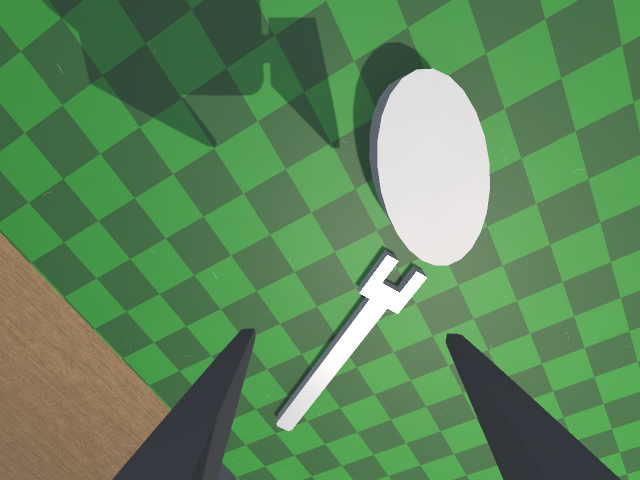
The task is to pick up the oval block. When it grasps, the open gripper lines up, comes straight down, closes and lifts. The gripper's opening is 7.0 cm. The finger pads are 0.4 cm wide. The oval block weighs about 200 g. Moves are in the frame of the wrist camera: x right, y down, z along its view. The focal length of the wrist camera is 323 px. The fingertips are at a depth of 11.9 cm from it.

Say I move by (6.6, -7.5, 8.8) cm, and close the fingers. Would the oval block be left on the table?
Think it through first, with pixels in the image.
Open fingertips: (386, 177) and (496, 178)
Their height above the table: 2.1 cm
Way in: a finger hits the oval block at (390, 185).
Answer: Yes.

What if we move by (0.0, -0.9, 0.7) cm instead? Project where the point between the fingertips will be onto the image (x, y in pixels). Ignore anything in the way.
(348, 305)

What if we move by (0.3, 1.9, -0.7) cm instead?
(359, 396)
